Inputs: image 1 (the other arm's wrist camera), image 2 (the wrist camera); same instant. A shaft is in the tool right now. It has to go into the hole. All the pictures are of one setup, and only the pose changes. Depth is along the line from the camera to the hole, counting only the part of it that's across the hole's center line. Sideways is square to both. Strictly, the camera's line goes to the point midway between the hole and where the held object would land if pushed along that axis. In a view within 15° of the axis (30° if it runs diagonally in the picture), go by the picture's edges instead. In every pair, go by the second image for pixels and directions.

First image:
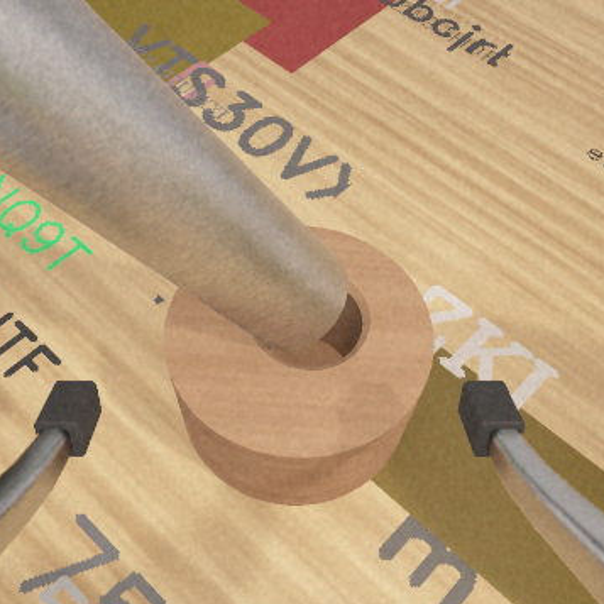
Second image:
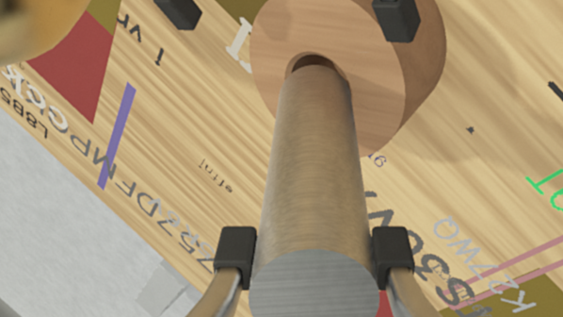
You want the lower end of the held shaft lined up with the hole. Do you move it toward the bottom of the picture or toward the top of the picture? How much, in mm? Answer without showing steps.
2 mm up

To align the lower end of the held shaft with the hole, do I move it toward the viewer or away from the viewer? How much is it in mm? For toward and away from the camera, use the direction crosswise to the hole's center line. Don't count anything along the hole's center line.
3 mm away

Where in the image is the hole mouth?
[318, 90]

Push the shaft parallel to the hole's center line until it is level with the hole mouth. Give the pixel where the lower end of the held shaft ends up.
[325, 92]

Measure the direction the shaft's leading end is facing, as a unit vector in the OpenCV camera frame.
[0.00, -0.59, 0.81]

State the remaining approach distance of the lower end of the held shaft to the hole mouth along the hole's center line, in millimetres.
8 mm

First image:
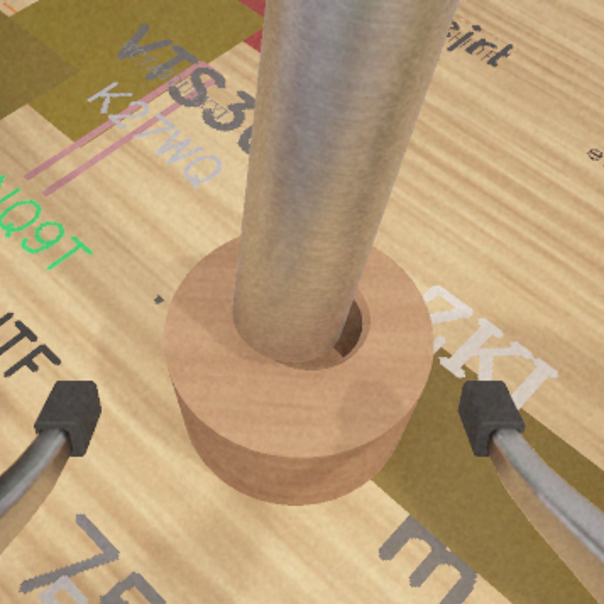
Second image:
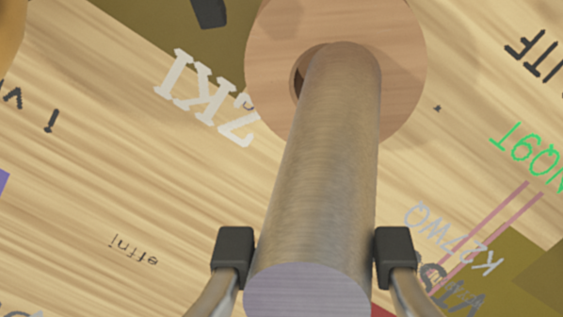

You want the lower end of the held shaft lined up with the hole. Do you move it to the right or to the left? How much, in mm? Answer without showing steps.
6 mm left

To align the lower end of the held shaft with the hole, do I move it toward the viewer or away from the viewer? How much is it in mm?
5 mm away

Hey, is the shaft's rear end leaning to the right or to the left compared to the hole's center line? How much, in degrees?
6.9 degrees left

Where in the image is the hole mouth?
[329, 85]

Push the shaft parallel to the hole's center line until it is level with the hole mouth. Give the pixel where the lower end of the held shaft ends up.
[343, 72]

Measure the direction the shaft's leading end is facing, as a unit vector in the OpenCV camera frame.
[0.11, -0.66, 0.74]

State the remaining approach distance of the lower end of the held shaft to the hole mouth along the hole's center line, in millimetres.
7 mm

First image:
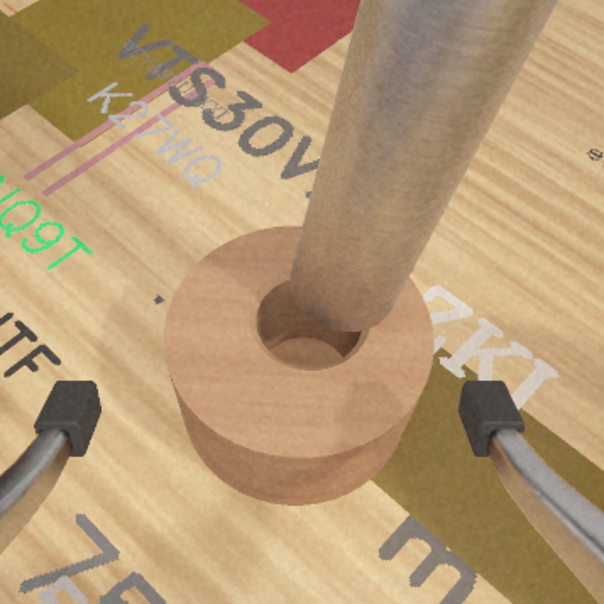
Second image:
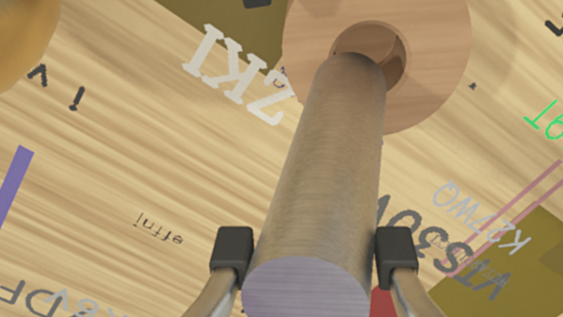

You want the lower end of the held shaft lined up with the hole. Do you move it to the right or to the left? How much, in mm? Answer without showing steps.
10 mm right

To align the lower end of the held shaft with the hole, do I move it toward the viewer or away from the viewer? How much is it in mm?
6 mm toward

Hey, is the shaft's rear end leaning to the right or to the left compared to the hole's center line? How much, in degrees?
7.3 degrees left

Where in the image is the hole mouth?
[369, 64]

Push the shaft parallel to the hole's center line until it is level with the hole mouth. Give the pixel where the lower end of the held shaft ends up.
[348, 82]

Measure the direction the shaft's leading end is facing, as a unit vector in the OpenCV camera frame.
[0.13, -0.63, 0.77]

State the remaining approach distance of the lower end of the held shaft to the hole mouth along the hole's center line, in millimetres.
6 mm
